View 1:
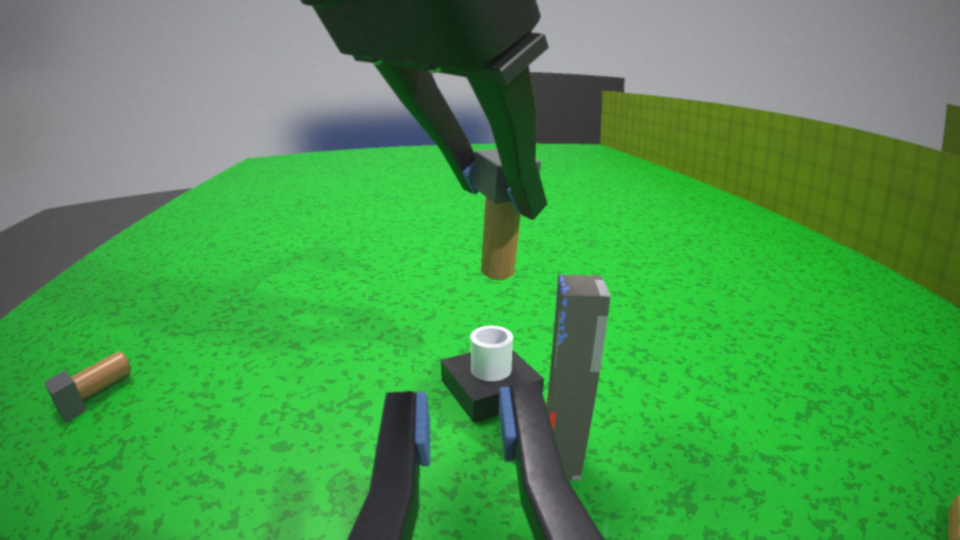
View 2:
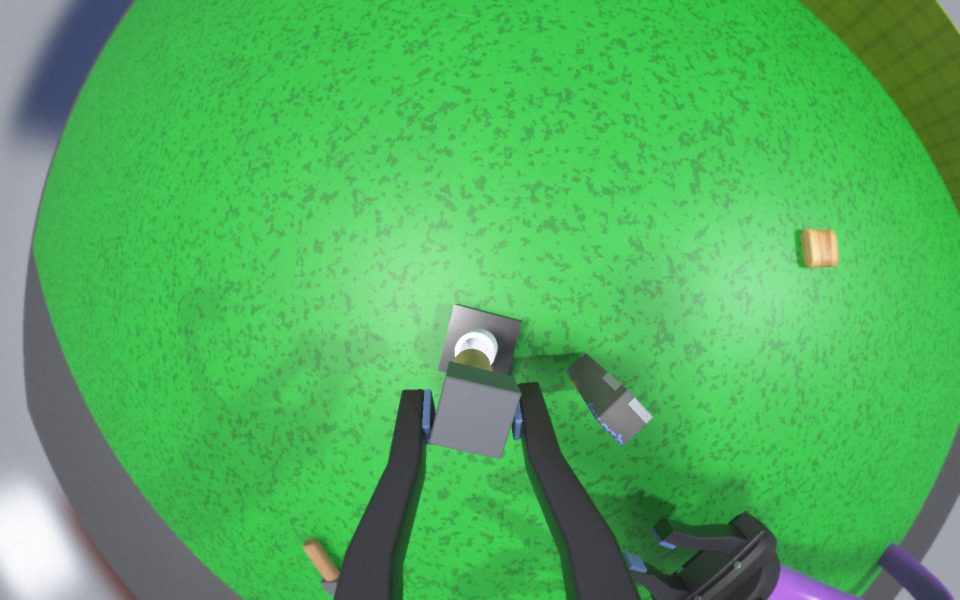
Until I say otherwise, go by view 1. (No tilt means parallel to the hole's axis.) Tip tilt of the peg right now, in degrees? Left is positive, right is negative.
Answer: +3°
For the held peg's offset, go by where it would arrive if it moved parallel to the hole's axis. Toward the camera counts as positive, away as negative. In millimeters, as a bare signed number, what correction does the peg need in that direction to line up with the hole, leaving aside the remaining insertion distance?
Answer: -2.3
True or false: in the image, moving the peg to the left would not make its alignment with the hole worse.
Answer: True
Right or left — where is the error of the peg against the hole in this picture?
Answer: Right
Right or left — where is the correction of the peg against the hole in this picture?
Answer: Left
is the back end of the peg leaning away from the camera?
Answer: no
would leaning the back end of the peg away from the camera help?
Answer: yes
